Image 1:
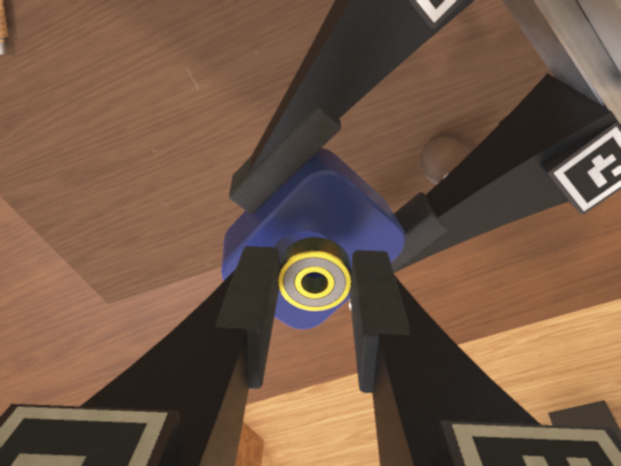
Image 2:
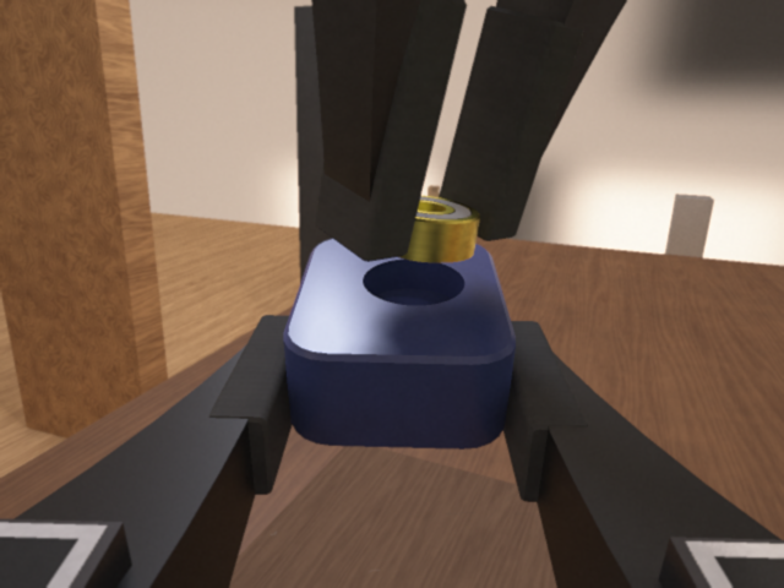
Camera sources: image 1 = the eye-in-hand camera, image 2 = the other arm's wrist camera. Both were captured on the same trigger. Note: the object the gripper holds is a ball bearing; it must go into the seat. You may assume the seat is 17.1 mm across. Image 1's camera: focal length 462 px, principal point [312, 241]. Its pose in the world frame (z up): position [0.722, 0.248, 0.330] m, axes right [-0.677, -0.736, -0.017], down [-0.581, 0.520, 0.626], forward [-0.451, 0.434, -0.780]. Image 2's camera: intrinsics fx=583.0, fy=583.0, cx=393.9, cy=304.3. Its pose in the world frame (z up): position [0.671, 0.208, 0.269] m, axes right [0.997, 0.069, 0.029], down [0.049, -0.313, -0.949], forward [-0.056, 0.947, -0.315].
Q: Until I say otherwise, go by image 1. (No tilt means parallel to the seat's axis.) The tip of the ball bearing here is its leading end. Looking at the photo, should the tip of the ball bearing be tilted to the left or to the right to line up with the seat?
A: To the left.
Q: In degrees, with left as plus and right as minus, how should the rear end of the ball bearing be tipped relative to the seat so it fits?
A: -9°
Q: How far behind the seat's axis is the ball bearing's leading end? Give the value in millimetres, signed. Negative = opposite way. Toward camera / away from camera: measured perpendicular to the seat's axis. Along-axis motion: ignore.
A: -2.8
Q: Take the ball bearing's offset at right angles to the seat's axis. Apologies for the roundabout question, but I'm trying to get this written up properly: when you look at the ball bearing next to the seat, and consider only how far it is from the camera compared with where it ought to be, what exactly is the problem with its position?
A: It's too close to the camera
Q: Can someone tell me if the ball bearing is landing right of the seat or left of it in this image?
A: It's landing right of it.
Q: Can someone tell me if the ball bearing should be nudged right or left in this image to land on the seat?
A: It should be nudged left.
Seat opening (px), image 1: [303, 260]
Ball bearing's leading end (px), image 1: [315, 267]
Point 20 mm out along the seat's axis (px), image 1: [313, 311]
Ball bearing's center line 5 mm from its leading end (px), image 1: [314, 280]
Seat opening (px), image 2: [413, 280]
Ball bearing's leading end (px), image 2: [420, 245]
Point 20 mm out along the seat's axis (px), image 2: [417, 162]
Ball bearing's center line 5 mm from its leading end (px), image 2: [425, 213]
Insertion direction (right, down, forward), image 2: [-0.02, 0.87, 0.49]
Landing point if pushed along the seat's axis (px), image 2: [418, 291]
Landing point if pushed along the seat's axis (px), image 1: [310, 248]
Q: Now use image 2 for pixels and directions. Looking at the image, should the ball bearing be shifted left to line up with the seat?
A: Yes
